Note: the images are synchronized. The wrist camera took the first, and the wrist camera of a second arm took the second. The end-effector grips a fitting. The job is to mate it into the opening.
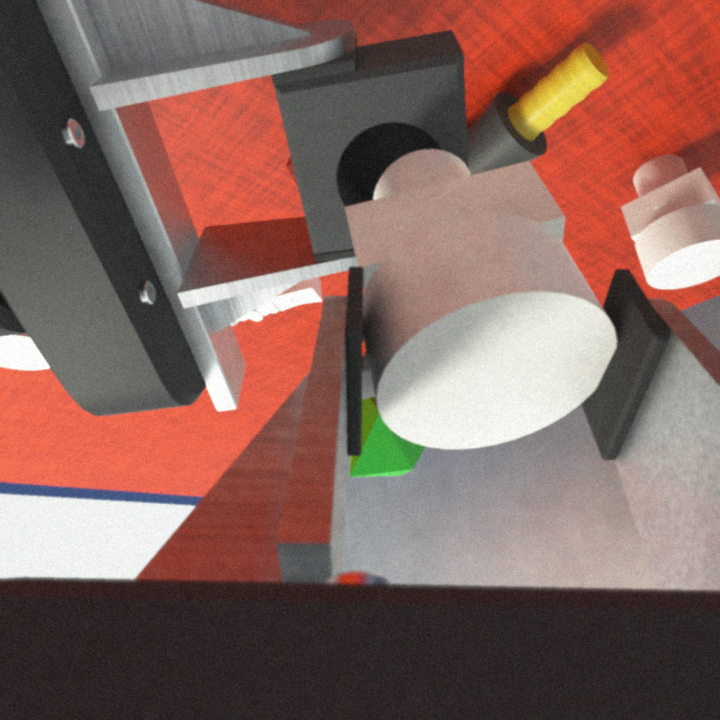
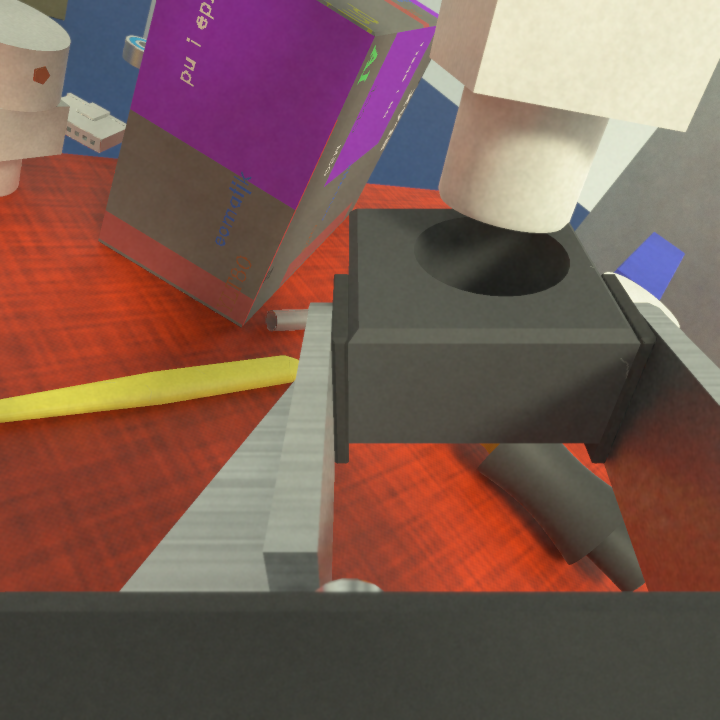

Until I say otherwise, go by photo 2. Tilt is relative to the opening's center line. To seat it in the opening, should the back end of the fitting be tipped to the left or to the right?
left
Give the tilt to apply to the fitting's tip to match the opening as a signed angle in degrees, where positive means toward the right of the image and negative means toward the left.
+8°
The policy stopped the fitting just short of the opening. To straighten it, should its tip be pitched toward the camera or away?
Its tip should be pitched away from the camera.
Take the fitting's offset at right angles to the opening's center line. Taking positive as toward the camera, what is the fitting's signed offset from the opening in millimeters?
-5.6 mm
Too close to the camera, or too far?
Too far.
